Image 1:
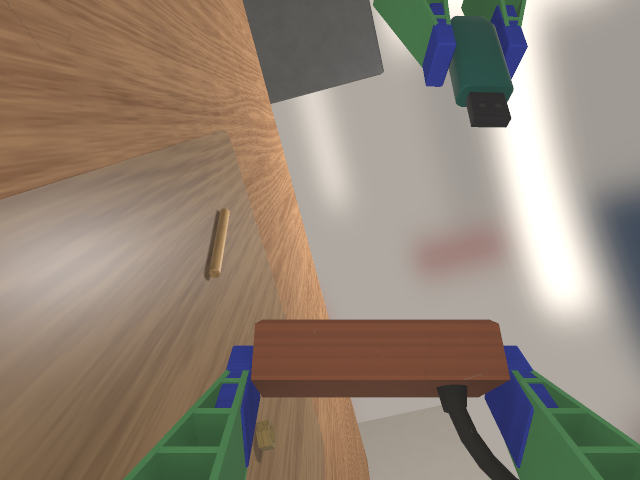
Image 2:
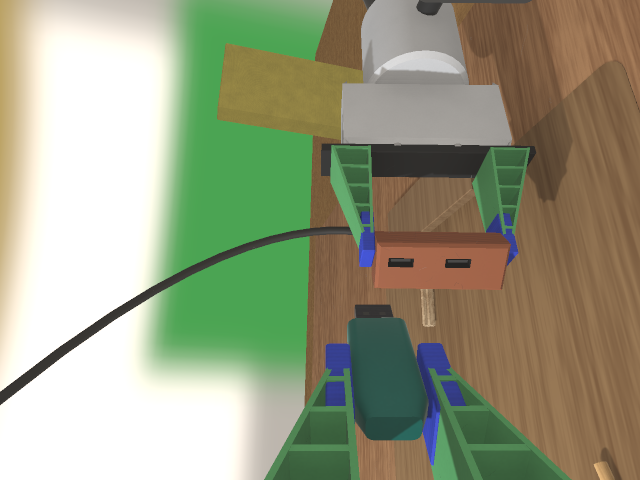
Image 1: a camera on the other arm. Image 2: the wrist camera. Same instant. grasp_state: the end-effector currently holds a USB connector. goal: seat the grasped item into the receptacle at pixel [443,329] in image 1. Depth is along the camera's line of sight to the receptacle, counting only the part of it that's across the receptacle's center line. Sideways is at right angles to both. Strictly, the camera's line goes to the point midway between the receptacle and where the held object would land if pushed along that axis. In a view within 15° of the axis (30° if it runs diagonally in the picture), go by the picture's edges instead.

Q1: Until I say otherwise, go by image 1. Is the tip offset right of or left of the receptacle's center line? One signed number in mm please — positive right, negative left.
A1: 25
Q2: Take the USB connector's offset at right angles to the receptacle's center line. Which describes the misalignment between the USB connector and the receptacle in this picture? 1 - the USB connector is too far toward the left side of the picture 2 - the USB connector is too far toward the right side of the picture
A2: 2
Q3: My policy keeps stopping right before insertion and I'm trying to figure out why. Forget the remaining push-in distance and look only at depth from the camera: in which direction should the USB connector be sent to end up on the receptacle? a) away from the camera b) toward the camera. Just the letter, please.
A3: a
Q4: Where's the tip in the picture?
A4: (491, 123)
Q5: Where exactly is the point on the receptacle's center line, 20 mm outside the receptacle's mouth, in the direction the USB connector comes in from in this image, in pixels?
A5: (434, 266)
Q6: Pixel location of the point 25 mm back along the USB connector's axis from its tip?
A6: (477, 71)
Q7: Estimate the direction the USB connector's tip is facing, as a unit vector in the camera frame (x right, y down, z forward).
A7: [0.00, 0.87, -0.49]
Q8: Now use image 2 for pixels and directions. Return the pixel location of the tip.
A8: (372, 309)
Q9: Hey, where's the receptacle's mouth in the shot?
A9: (400, 262)
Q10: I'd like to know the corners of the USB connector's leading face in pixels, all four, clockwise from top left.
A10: (354, 304), (390, 303), (389, 315), (354, 315)
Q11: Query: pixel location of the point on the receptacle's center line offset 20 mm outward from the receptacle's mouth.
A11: (408, 282)
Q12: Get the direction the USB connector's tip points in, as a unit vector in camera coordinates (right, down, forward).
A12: [0.01, -0.40, 0.92]
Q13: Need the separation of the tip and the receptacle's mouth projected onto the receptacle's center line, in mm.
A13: 65 mm
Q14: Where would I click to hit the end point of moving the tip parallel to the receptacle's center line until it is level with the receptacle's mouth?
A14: (358, 235)
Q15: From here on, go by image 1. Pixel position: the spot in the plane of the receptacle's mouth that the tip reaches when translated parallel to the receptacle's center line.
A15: (539, 312)
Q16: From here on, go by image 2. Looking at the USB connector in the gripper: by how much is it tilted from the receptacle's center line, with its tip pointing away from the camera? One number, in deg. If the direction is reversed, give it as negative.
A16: 0
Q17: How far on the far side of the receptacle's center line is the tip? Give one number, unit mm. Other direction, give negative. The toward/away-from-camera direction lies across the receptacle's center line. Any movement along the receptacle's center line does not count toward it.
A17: -20
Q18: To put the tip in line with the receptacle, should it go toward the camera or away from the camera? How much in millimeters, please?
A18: away, 20 mm
